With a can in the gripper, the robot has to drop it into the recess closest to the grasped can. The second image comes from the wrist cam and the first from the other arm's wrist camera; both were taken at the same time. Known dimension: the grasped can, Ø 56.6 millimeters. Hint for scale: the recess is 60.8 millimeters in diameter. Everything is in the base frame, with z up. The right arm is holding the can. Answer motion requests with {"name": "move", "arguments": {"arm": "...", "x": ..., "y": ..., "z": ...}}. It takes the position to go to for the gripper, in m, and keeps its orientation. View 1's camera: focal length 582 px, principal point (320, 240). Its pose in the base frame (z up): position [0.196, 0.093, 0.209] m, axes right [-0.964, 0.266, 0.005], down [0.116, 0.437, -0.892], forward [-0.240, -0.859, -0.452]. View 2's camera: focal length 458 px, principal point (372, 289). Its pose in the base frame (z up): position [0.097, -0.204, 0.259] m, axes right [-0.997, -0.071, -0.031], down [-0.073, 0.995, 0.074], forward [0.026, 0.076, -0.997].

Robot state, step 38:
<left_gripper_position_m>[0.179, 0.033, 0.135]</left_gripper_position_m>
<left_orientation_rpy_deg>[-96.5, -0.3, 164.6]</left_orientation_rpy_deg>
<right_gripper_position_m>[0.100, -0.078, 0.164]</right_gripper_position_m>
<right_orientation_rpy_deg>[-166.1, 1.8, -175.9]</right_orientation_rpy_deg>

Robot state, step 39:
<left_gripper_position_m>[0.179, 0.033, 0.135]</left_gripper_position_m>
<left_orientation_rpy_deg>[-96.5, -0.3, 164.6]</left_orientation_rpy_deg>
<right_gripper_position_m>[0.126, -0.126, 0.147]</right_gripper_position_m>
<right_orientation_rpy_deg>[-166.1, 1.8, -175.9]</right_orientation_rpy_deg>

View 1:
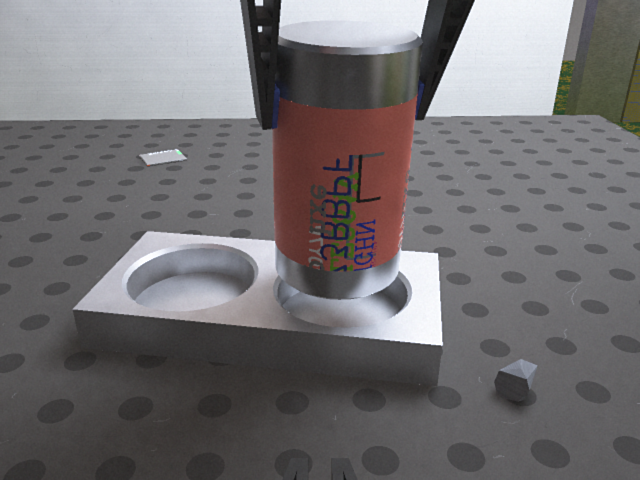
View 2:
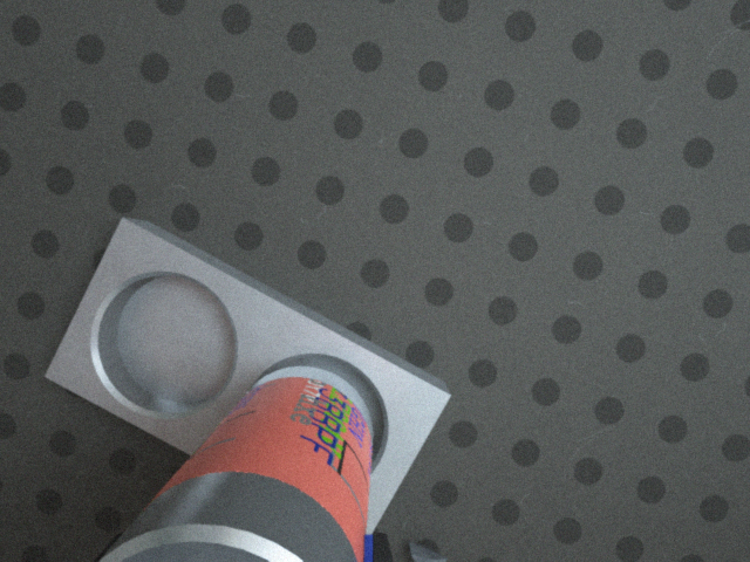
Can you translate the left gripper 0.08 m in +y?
{"name": "move", "arguments": {"arm": "left", "x": 0.179, "y": 0.113, "z": 0.135}}

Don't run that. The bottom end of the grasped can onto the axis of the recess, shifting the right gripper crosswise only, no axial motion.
{"name": "move", "arguments": {"arm": "right", "x": 0.124, "y": -0.124, "z": 0.147}}
